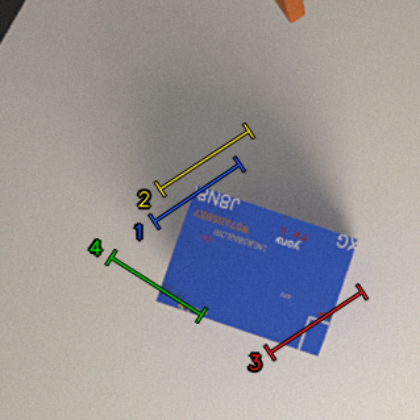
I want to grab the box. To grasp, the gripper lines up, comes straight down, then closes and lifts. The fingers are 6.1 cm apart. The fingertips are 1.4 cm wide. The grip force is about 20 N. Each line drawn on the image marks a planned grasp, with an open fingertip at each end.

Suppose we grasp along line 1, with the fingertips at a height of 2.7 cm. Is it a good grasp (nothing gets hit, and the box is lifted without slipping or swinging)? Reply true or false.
false
